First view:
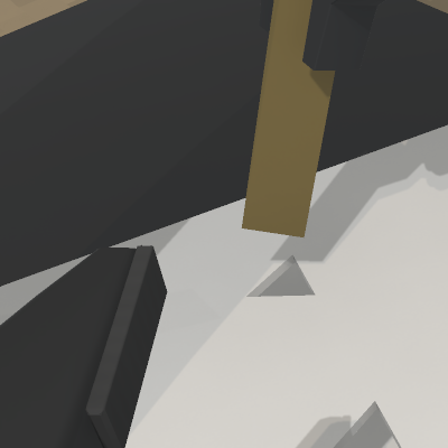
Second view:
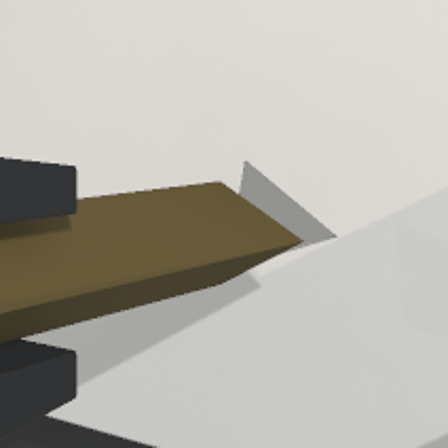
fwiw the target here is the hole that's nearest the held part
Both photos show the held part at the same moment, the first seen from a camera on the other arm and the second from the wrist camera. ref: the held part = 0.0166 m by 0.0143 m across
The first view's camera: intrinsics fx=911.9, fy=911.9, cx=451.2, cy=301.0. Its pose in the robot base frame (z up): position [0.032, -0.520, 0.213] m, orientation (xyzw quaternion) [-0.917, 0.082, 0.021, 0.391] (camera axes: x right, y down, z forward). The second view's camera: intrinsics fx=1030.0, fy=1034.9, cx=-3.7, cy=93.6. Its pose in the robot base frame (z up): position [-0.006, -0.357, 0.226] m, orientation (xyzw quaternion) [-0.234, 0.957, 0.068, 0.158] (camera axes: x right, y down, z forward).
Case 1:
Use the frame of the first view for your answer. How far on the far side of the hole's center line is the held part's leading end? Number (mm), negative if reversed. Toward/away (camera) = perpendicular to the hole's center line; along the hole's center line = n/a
-1.2
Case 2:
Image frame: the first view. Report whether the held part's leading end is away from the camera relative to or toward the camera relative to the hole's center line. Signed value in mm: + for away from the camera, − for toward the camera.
-1.2
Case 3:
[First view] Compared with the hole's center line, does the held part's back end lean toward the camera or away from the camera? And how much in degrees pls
away, 4 degrees
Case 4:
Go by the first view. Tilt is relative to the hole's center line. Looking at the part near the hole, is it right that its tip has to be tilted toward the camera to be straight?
No
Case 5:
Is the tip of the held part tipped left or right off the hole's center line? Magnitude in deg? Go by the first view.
left, 22 degrees
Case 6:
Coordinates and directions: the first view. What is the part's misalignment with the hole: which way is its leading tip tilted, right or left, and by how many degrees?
Left, 22 degrees
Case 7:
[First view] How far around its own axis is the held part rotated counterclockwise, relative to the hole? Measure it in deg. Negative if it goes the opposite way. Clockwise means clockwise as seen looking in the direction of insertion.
11
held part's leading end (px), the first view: [273, 224]
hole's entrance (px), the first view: [284, 281]
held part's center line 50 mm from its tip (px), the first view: [302, 47]
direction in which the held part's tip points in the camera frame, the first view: [-0.24, 0.81, 0.53]
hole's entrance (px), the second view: [268, 222]
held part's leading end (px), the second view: [247, 235]
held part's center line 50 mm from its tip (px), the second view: [45, 277]
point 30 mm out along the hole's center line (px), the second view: [251, 257]
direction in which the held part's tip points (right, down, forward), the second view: [0.67, 0.00, 0.74]
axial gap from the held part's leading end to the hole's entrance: 21.7 mm
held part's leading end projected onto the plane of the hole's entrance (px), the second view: [260, 212]
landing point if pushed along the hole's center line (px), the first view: [291, 282]
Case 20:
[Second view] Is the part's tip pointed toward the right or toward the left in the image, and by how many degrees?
Toward the right, 23°
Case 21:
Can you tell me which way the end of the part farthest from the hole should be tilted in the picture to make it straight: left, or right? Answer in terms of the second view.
Right
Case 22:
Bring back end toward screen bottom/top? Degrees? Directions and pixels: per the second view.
Toward screen bottom, 3°
